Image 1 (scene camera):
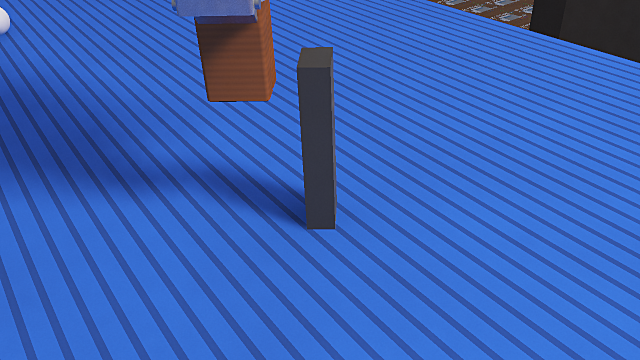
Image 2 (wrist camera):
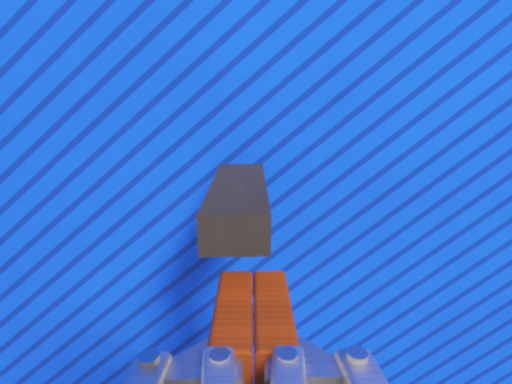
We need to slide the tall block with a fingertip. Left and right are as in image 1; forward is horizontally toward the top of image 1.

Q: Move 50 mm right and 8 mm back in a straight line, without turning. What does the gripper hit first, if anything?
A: The tall block
